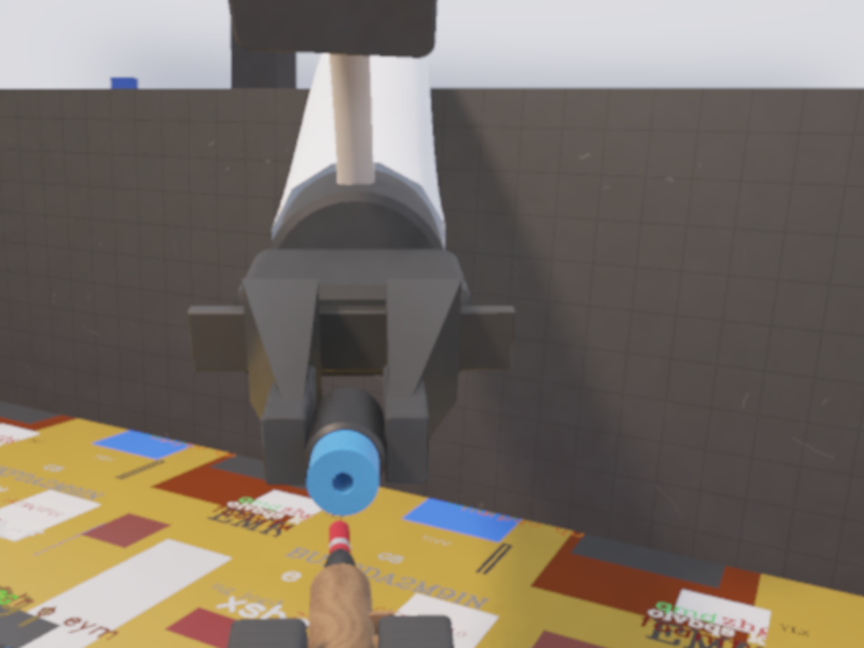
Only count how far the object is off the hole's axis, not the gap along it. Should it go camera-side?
Yes.
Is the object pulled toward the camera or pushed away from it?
pushed
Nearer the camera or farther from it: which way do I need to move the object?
Nearer the camera.
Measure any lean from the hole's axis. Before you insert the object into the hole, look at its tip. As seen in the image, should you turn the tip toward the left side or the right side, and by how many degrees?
The right side, 3 degrees
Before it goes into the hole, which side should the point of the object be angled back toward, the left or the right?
It should be angled back toward the right.
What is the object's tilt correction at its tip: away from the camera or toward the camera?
The tip needs 2° away from the camera.
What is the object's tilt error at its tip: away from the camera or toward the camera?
The tip is off by 2° toward the camera.
